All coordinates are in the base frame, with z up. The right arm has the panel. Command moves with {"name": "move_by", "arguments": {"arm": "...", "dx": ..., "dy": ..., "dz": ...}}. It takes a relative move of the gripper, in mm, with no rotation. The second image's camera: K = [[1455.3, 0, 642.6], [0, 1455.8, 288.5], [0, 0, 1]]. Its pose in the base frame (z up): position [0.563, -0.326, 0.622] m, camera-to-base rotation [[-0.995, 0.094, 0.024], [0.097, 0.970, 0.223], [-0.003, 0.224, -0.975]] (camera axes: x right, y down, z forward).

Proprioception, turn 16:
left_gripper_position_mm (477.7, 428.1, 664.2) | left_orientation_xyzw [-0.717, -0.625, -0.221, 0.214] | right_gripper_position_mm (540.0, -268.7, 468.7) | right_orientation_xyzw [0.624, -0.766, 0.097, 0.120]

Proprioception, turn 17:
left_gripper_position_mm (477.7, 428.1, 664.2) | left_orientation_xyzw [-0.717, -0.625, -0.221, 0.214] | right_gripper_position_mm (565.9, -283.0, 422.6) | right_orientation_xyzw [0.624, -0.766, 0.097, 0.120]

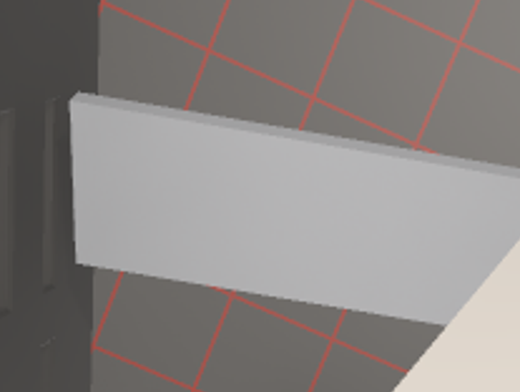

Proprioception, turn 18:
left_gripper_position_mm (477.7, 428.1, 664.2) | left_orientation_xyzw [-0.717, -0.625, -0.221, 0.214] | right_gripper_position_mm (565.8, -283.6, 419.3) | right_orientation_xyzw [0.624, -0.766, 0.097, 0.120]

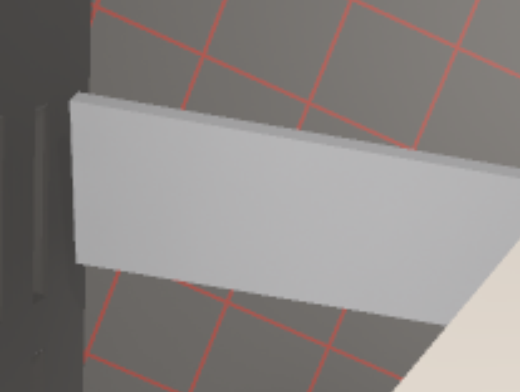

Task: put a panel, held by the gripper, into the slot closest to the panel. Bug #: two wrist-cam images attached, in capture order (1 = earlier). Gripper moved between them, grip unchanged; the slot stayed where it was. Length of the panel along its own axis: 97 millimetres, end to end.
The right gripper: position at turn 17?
(565.9, -283.0, 422.6)
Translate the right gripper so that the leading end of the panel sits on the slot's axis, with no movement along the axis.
{"name": "move_by", "arguments": {"arm": "right", "dx": 0.7, "dy": 3.3, "dz": 3.1}}
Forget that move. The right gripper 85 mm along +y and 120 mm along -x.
{"name": "move_by", "arguments": {"arm": "right", "dx": -120.0, "dy": 85.0, "dz": 0.0}}
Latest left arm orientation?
[-0.717, -0.625, -0.221, 0.214]
